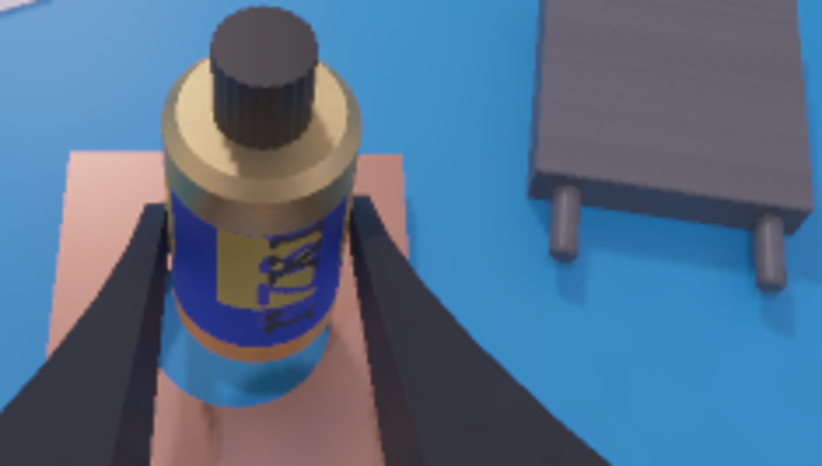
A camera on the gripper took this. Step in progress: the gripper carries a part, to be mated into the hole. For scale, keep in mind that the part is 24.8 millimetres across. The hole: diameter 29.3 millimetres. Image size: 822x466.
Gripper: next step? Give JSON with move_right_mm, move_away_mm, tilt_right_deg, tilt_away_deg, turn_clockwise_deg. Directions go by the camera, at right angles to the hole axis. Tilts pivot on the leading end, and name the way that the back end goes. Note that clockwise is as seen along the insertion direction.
{"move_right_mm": -2.7, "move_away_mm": 0.1, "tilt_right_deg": -2, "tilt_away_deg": -5, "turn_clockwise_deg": 0}
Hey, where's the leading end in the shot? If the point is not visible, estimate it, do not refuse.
(255, 294)
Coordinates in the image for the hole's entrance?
(239, 318)
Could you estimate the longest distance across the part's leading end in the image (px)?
135
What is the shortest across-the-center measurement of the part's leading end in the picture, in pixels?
119
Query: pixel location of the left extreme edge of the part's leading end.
(187, 296)
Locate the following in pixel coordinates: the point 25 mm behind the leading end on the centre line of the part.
(259, 204)
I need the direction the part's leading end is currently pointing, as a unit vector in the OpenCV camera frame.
[-0.09, 0.59, 0.80]
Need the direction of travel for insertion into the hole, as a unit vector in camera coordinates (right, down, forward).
[-0.06, 0.53, 0.85]
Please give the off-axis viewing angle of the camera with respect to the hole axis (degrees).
23
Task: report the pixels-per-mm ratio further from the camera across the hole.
5.8
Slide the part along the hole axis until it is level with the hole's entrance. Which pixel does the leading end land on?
(256, 318)
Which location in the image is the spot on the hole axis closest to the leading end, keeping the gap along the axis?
(238, 294)
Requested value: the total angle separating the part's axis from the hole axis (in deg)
5
